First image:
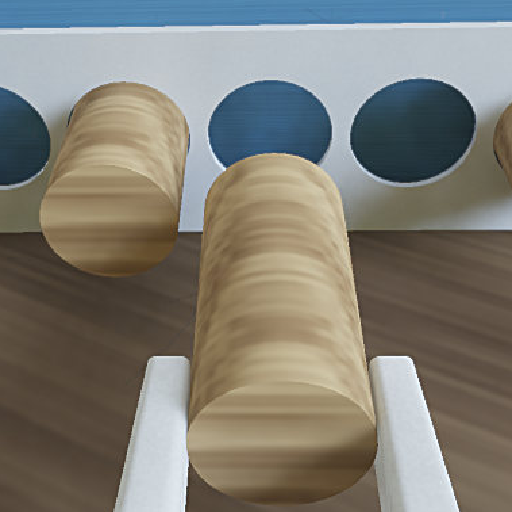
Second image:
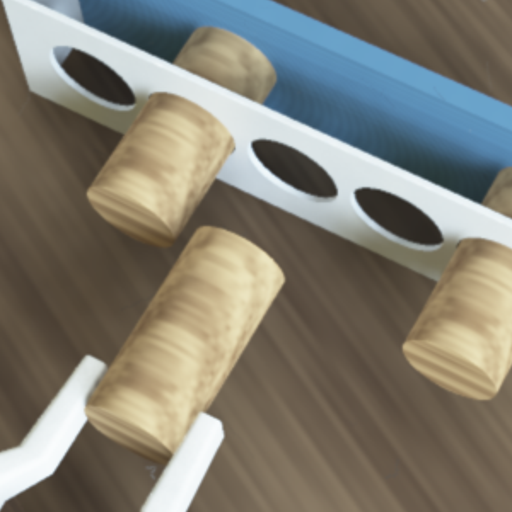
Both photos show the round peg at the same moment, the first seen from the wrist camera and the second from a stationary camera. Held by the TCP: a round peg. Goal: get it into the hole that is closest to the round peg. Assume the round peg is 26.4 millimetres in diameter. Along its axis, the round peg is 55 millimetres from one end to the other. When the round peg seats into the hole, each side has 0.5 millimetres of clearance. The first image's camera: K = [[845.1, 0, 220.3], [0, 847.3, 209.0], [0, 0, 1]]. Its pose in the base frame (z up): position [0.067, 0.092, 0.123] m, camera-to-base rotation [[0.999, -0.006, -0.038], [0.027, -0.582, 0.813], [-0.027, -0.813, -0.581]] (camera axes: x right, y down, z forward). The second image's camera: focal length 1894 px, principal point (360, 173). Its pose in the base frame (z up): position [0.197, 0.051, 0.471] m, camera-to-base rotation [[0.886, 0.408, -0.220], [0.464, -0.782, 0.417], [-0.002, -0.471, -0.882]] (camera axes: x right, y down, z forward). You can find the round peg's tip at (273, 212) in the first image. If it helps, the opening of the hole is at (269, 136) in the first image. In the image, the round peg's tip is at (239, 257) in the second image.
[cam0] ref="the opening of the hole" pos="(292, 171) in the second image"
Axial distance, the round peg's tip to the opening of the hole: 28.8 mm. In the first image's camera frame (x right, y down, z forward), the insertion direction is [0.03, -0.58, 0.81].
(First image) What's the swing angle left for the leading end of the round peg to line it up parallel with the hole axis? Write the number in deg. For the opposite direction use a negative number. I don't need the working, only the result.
0

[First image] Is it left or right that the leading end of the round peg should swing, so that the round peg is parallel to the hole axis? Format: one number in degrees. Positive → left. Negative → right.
0

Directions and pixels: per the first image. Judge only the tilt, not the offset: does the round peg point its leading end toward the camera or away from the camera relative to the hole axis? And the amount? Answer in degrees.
0 degrees

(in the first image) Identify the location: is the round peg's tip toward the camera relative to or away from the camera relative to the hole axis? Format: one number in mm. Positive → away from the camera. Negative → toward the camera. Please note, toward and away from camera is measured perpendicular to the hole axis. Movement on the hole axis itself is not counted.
0
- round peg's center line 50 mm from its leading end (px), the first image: (280, 417)
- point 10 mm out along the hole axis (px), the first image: (270, 160)
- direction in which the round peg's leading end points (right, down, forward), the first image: [0.03, -0.58, 0.81]
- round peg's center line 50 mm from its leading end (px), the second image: (140, 417)
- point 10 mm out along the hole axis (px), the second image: (274, 200)
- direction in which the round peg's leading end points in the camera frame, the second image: [0.47, -0.78, 0.42]
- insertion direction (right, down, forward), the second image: [0.46, -0.78, 0.42]
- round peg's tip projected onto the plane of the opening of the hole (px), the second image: (292, 170)
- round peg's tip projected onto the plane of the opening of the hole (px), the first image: (270, 135)

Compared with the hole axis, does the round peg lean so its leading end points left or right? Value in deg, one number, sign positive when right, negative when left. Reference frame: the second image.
0
